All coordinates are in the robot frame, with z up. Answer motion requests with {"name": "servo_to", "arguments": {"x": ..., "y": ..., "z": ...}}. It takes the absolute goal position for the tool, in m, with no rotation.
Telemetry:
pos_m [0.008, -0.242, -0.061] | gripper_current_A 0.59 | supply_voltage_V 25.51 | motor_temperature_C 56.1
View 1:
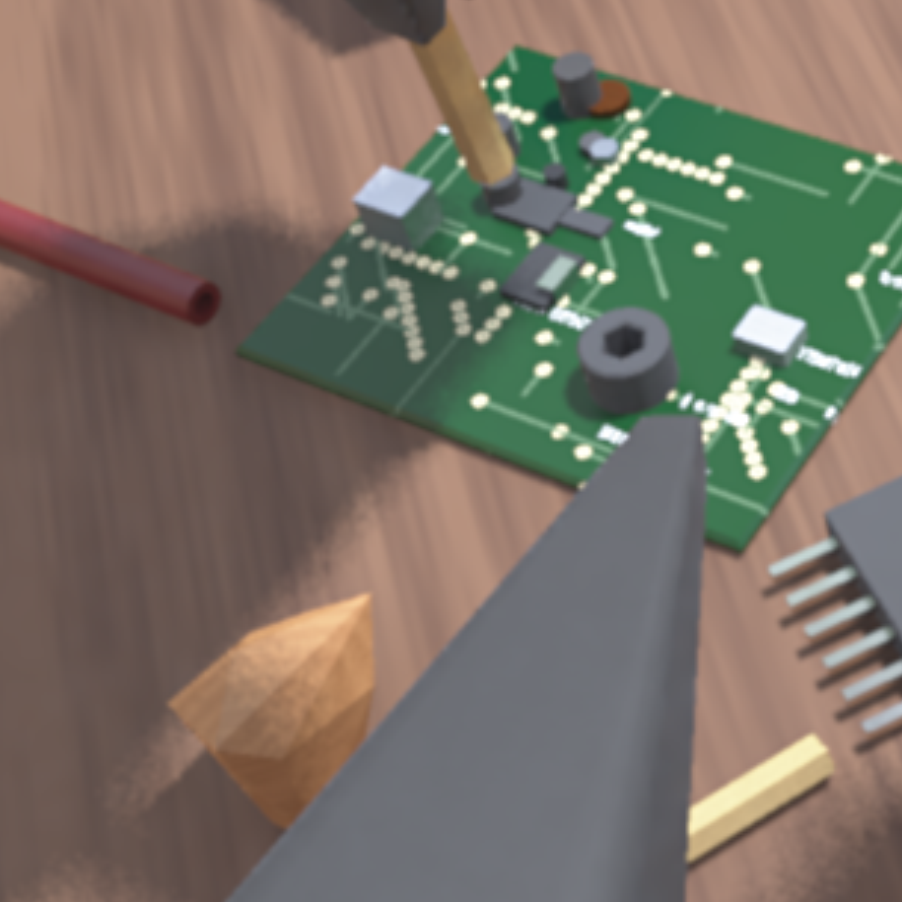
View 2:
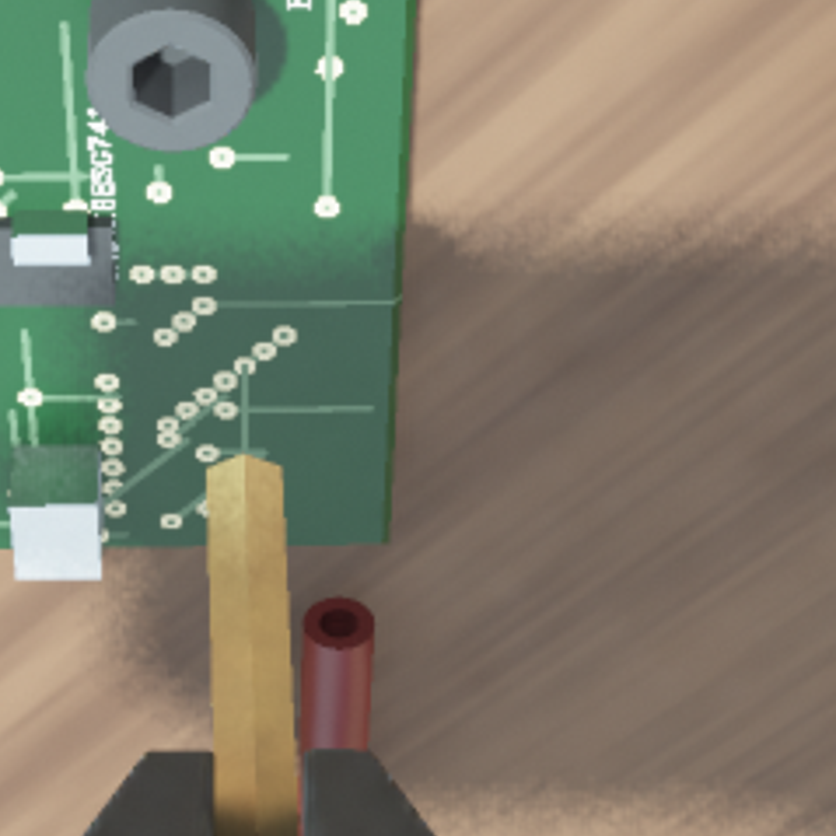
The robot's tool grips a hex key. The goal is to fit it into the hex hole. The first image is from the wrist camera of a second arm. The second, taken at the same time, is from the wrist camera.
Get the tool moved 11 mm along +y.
{"name": "servo_to", "arguments": {"x": 0.008, "y": -0.231, "z": -0.061}}
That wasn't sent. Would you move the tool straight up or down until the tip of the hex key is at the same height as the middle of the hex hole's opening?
{"name": "servo_to", "arguments": {"x": 0.008, "y": -0.242, "z": -0.092}}
